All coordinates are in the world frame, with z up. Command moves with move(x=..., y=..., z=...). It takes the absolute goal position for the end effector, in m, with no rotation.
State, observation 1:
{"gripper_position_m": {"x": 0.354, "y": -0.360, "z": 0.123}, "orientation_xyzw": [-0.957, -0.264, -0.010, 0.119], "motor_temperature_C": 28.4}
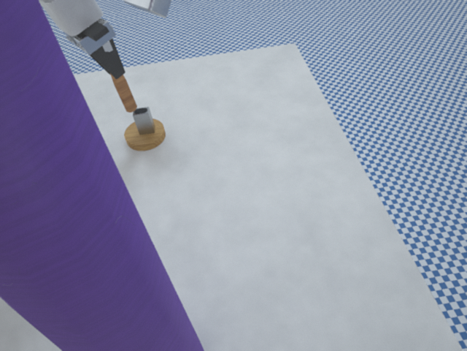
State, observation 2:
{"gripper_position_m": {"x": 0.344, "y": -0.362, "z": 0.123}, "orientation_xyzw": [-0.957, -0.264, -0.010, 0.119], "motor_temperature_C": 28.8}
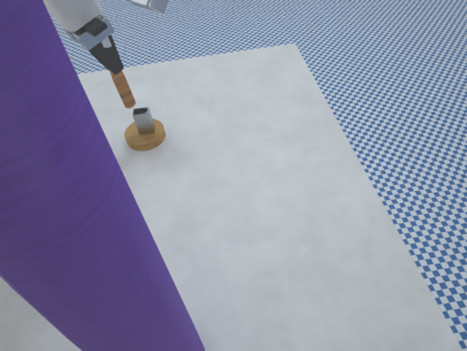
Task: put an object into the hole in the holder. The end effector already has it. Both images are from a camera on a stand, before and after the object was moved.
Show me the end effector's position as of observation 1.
{"x": 0.354, "y": -0.360, "z": 0.123}

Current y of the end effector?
-0.362
